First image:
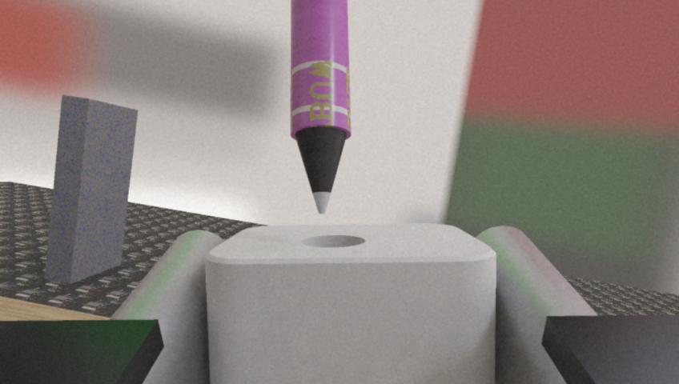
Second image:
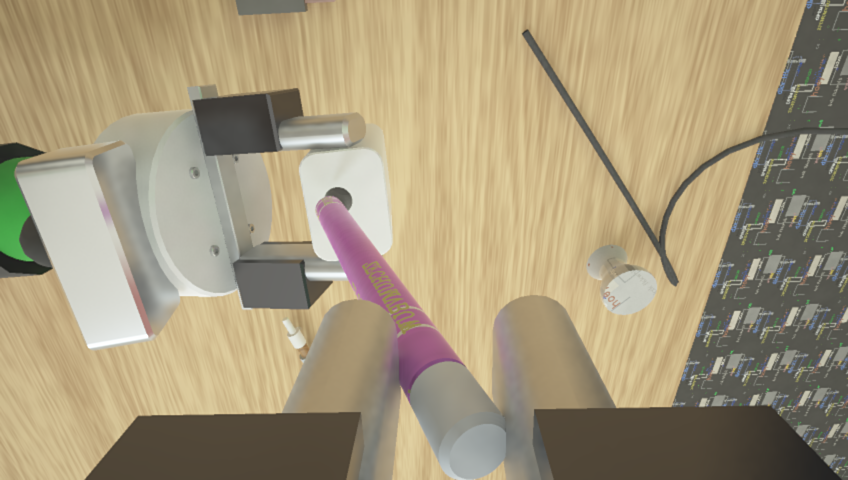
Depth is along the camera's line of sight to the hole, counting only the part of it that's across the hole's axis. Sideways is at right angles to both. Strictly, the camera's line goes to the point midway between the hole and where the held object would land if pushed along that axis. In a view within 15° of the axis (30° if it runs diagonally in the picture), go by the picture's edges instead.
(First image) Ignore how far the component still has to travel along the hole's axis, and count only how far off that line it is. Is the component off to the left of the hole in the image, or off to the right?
It's off to the left.

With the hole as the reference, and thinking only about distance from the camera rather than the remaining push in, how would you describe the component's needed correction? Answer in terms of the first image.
Further from the camera

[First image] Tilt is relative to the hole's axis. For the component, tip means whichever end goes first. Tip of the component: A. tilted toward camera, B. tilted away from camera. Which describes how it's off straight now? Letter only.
A

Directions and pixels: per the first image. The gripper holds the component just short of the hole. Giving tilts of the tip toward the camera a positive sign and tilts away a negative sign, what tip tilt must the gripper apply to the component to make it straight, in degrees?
-14°

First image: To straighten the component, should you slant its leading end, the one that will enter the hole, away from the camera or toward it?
away
